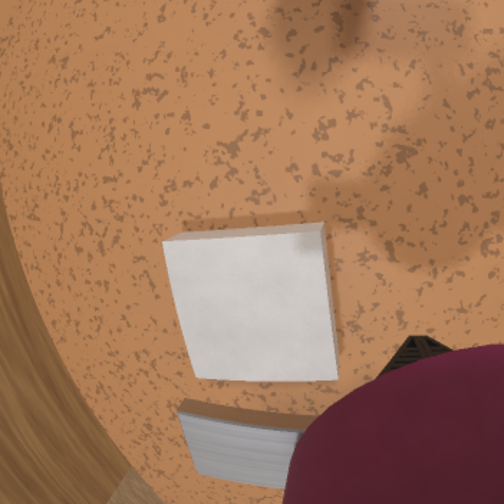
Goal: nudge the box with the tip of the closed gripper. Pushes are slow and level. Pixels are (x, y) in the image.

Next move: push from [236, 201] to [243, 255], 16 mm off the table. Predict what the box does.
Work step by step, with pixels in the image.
In the image, it goes mostly down.
The center of mass is at [254, 306].
The push's line passes through the center of mass.
Pushing down, through the center of mass, slides it with almost no turn.
Answer: It slides along with almost no turn.
